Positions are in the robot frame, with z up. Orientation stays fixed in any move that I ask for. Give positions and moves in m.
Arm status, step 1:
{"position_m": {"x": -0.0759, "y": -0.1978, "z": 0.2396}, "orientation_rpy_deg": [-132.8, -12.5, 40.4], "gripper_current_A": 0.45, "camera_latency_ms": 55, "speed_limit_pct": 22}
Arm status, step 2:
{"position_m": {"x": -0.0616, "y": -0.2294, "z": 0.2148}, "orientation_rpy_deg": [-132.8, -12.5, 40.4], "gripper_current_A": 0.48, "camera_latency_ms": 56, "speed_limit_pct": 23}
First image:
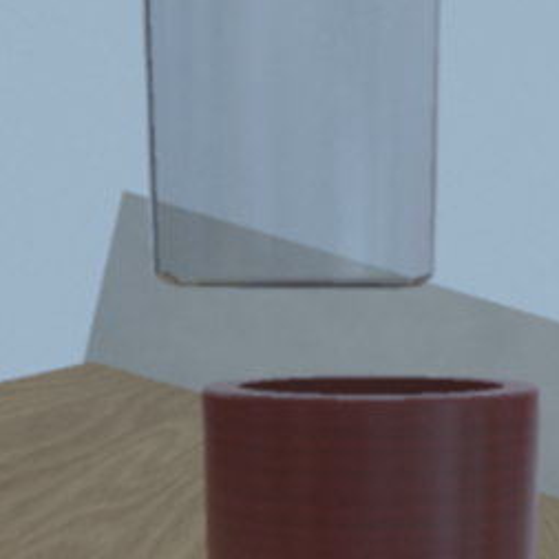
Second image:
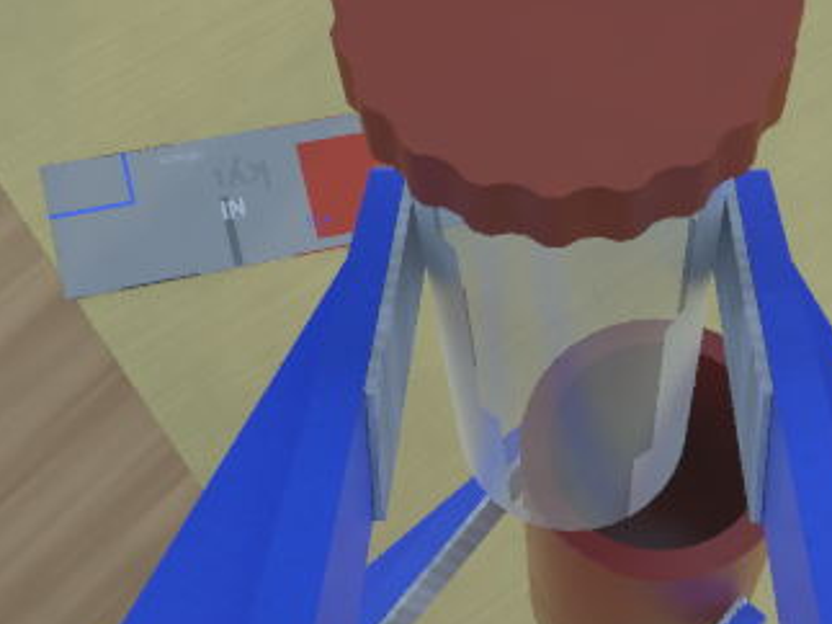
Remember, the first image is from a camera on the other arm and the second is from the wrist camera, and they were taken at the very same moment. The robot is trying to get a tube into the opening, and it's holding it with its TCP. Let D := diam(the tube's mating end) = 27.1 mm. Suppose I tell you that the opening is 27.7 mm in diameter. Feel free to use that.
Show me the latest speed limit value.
23%

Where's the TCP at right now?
{"x": -0.0616, "y": -0.2294, "z": 0.2148}

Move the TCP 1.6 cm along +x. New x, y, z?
{"x": -0.0456, "y": -0.2294, "z": 0.2148}

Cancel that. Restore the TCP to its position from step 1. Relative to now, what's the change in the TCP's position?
{"x": -0.0143, "y": 0.0316, "z": 0.0248}
